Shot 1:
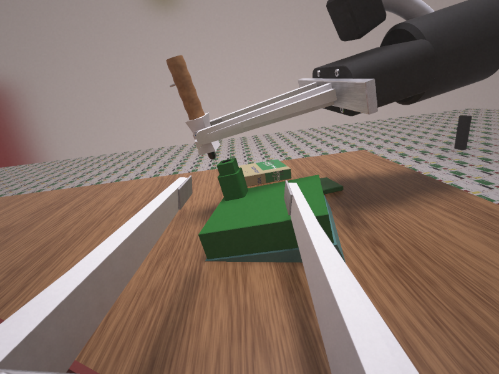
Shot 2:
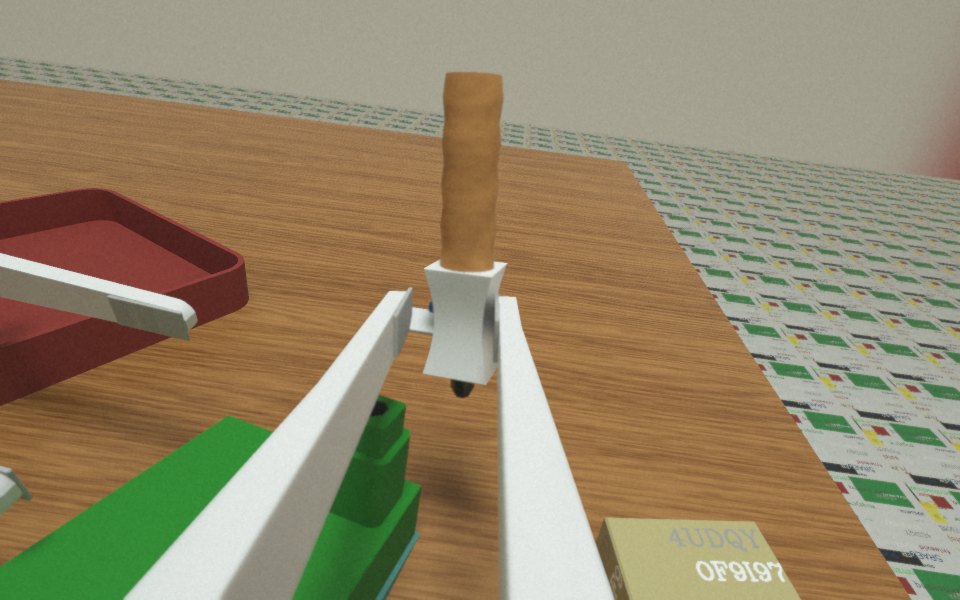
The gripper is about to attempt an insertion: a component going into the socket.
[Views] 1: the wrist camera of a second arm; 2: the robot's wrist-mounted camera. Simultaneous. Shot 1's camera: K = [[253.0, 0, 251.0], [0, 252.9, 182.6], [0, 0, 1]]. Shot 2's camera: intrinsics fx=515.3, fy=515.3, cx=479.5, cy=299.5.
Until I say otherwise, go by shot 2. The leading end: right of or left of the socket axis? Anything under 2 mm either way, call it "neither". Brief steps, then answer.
Leading end at [462, 394], socket at [373, 407]
Gap along the axis ≈ 1.0 mm
Pushed straight in, it lands at [461, 397]
Its miss has a component of 86.2 px right
Scale that way ≈ 3.95 px/mm
Offset = 86.2 / 3.95 = 21.8 mm
Answer: Right

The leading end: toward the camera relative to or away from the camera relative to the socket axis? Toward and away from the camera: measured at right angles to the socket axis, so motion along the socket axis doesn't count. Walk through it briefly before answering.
Shot 2: leading end at [462, 394], socket at [373, 407]
Shot 1: leading end at [213, 158], socket at [226, 161]
Let g be the gap along the axis, d the offset away from shot 2's camera, and s the offset to the right in shot 2
s ≈ 21.8 mm
In shot 2 it looks 4.7 mm out along the axis: 0.83 g + 0.55 d - 0.06 s = 4.7
In shot 1 it looks -9.6 mm across the axis (right is positive): -1.0 d - 0.02 s = -9.6
Solving: g = 1.2 mm, d = 9.2 mm
Answer: Away

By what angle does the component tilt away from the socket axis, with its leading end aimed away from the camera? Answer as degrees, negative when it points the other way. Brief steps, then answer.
Leading end at [462, 394]
50 mm back along its center line: [469, 203]
If it were straight, that would be at [493, 207]
The difference has a component of 2.3 px away from the camera
At about 0.83 px/mm, that's 2.3 / 0.83 = 2.8 mm
Its rear end leans asin(2.8 / 50) = 3° that way, so its leading end points toward the camera
Answer: -3

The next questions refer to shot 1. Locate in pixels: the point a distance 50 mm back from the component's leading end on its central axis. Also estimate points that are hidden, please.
[189, 97]

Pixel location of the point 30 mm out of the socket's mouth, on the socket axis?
[214, 121]

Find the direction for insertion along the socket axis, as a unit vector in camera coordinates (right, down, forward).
[0.26, 0.92, 0.30]

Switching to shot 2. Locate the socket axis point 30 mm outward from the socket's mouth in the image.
[384, 293]

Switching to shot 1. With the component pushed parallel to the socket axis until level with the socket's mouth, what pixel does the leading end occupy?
[213, 159]

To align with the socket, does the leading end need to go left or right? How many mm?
Right, 9.0 mm

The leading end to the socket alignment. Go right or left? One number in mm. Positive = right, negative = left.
9.0
